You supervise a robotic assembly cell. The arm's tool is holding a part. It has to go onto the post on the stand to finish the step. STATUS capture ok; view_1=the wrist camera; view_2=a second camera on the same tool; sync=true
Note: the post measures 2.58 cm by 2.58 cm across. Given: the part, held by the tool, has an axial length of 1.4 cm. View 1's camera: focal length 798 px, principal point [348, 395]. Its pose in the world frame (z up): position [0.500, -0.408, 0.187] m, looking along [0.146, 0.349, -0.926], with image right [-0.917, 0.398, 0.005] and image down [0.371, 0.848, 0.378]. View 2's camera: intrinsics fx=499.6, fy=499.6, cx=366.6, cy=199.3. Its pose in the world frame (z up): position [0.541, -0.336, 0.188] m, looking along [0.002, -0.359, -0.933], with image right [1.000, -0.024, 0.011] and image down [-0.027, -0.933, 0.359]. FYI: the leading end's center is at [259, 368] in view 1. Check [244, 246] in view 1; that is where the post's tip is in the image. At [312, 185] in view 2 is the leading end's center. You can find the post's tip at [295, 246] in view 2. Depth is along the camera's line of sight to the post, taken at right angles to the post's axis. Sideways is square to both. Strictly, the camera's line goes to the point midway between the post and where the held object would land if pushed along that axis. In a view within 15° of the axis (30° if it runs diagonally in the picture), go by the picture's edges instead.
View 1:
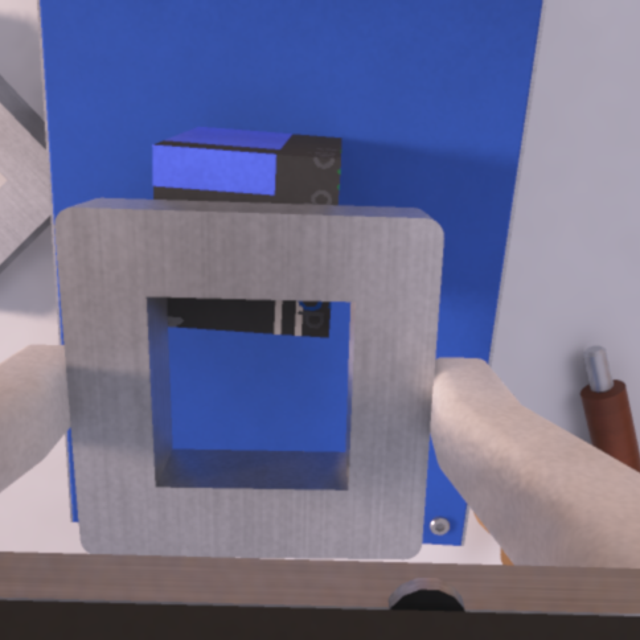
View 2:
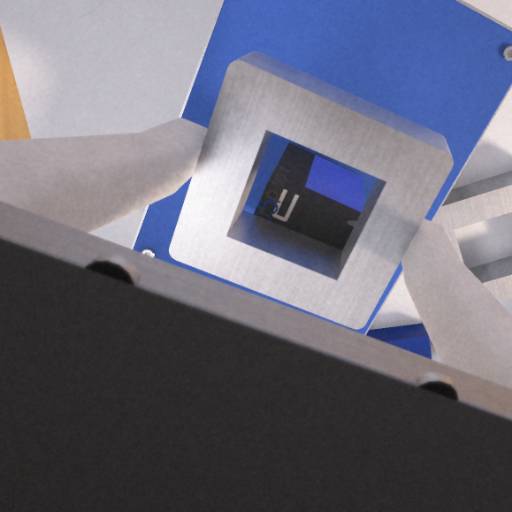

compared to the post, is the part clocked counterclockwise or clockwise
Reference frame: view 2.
counterclockwise

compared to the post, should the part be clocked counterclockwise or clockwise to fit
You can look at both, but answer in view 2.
clockwise

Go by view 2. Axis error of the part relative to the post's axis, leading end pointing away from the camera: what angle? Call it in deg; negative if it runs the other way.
-3

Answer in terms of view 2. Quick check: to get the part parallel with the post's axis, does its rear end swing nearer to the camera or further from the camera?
Nearer

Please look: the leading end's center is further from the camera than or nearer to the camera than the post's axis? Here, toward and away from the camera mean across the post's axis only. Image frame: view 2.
Nearer

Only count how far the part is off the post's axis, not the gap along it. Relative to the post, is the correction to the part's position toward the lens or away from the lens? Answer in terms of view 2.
Away from the lens

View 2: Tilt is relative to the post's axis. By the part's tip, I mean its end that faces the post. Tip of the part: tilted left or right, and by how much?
Right by 2°

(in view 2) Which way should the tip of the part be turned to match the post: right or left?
Left
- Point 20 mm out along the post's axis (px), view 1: [225, 280]
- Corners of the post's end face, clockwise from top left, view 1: [152, 144], [341, 159], [328, 338], [155, 326]
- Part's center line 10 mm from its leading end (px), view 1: [254, 389]
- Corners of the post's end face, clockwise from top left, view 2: [267, 181], [363, 224], [320, 304], [229, 266]
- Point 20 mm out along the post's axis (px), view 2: [284, 287]
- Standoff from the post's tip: 2 mm
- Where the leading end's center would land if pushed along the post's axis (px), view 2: [313, 182]
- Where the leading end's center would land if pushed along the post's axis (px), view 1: [260, 362]

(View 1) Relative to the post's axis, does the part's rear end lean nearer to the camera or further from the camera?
Nearer

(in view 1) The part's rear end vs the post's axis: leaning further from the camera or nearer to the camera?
Nearer
